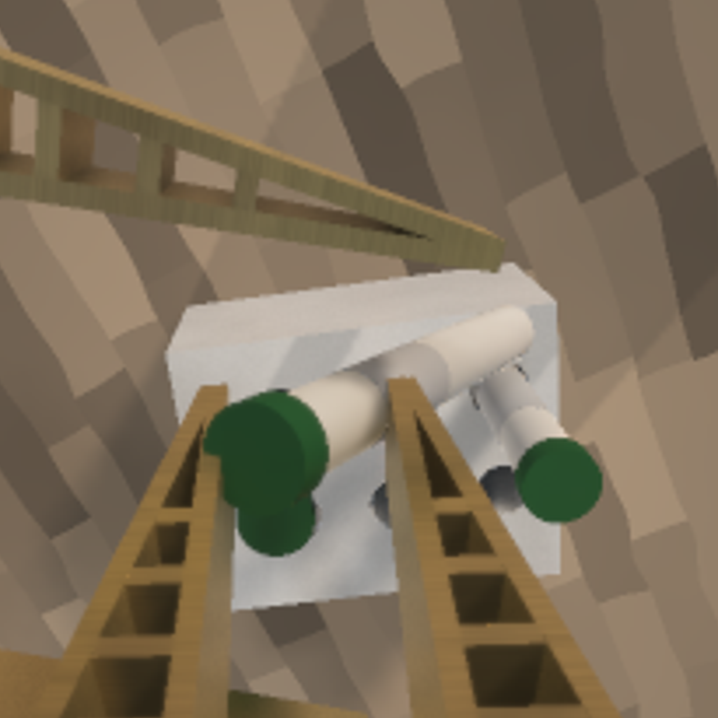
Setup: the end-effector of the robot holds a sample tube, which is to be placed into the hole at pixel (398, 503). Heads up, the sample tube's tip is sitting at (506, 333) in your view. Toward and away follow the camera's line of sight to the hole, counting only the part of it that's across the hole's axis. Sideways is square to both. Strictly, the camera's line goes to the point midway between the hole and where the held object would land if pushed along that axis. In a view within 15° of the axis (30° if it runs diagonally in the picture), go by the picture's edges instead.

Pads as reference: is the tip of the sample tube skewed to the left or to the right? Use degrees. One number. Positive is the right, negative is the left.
27

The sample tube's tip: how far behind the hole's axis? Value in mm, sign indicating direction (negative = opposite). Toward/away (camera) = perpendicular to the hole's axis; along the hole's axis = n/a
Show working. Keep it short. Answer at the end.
Tip at (506, 333), hole at (398, 503)
Gap along the axis ≈ 13.1 mm
Pushed straight in, it lands at (494, 317)
Its miss has a component of 130.1 px toward the viewer
Scale that way ≈ 4.56 px/mm
Offset = 130.1 / 4.56 = 28.5 mm
Answer: -28.5

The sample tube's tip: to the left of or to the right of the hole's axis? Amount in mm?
right, 32.7 mm

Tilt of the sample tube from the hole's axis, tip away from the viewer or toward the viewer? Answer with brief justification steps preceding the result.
Tip at (506, 333)
50 mm back along its center line: (409, 382)
If it were straight, that would be at (574, 418)
The difference has a component of 86.9 px toward the viewer
At about 6.61 px/mm, that's 86.9 / 6.61 = 13.1 mm
Its back end leans asin(13.1 / 50) = 15° that way, so its tip points away from the viewer
Answer: away

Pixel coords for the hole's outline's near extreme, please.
(388, 481)

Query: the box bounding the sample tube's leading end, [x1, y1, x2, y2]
[482, 307, 531, 358]

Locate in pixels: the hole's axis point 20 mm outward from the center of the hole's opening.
(407, 543)

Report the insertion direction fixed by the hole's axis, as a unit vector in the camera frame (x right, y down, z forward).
[0.01, -0.45, 0.89]

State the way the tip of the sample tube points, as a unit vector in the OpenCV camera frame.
[0.46, -0.34, 0.82]

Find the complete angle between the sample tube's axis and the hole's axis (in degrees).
28°

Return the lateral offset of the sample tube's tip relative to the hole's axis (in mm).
43.4 mm
